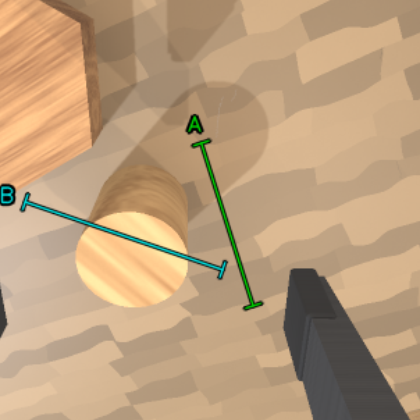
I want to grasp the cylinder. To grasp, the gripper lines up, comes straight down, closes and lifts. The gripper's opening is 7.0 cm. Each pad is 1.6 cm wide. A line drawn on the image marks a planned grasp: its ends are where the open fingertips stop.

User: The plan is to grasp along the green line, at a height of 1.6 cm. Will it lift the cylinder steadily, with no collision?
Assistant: No
